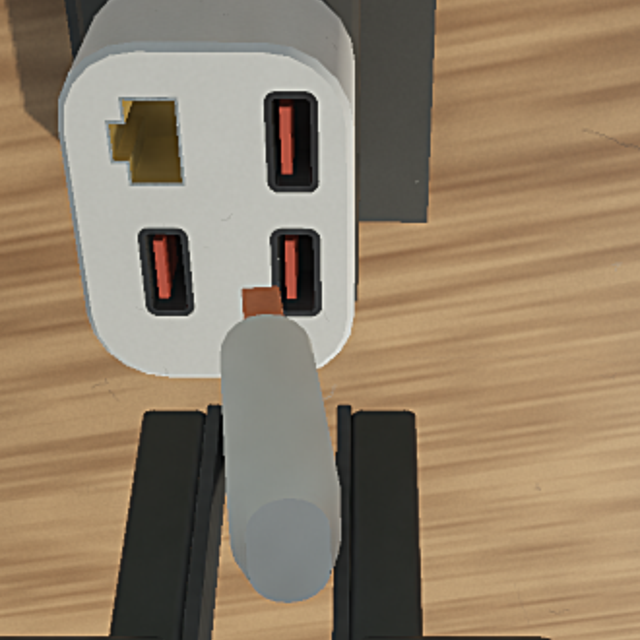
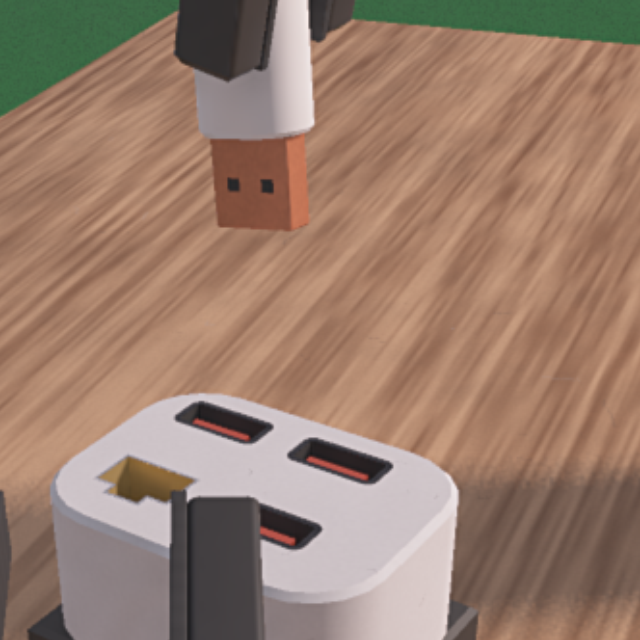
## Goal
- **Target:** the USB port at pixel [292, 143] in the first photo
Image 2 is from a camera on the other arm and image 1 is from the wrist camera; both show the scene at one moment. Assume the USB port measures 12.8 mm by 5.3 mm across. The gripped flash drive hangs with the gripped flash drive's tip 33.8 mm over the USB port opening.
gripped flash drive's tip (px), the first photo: (262, 332)
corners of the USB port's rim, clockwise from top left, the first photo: (270, 98), (310, 98), (312, 186), (274, 186)
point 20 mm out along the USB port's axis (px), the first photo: (284, 212)
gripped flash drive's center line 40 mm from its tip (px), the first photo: (283, 503)
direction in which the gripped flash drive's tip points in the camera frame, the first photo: [-0.12, -0.50, 0.86]
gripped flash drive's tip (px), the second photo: (263, 225)
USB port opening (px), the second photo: (223, 422)
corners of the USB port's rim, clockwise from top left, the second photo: (179, 418), (199, 403), (268, 426), (248, 441)
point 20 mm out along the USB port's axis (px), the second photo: (220, 300)
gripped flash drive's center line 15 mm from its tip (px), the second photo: (254, 108)
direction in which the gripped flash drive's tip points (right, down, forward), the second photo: [0.09, 0.90, 0.43]
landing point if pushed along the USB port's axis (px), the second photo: (264, 445)
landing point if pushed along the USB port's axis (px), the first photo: (277, 202)
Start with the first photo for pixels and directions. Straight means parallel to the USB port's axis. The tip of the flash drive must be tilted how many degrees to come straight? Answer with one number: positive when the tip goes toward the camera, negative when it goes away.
+10°
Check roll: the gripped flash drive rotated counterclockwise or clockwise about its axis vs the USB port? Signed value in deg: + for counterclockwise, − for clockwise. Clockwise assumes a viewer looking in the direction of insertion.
0
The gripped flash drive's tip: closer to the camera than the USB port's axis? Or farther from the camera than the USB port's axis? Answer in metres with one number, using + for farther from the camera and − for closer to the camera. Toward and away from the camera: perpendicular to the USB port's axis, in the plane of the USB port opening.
0.0091
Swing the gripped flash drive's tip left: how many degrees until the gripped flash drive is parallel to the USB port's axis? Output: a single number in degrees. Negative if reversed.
-5
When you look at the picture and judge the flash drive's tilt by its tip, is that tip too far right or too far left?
The tip is too far left.
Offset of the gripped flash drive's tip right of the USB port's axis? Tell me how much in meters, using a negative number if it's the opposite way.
-0.0010
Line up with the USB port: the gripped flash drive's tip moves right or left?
right
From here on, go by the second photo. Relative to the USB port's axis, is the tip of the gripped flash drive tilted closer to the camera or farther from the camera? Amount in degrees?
closer, 11°
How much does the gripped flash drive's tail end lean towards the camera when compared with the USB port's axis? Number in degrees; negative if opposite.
-11
